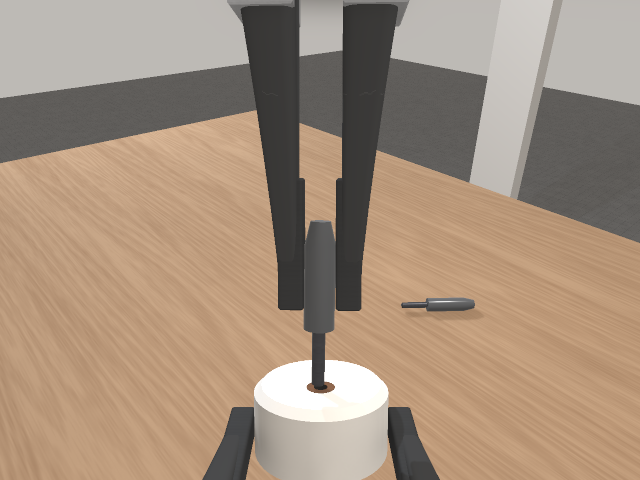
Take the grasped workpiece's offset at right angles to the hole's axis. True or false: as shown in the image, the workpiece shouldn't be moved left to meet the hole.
True
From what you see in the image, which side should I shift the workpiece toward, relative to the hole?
The right
